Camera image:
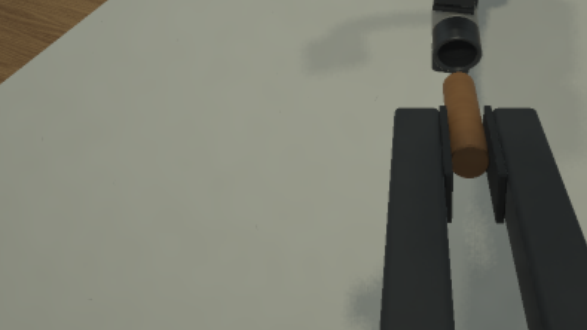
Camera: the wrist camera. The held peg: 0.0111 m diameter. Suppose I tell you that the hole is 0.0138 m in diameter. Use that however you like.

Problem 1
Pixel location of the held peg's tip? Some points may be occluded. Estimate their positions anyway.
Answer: [458, 86]
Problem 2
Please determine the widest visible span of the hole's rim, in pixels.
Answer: 39 px
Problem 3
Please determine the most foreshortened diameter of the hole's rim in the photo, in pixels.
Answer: 27 px
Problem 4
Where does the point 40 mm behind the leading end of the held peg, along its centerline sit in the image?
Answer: [468, 152]
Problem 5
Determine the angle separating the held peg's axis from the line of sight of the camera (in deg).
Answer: 28°
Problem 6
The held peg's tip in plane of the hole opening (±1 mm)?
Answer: No
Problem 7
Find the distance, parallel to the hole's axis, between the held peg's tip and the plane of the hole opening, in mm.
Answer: 11.3 mm
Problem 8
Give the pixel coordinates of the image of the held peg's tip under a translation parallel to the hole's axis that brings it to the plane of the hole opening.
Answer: [456, 62]
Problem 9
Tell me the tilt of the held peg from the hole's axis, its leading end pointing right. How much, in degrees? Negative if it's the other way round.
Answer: -2
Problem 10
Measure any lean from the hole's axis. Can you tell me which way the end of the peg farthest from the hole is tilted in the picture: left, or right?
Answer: Right
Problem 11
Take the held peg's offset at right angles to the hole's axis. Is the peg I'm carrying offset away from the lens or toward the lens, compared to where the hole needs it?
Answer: It's offset away from the lens.
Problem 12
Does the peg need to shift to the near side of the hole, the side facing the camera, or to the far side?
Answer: near
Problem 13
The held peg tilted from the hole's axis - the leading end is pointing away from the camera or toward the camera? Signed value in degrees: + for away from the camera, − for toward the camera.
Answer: +20
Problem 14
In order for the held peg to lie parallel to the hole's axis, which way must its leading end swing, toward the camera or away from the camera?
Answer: Toward
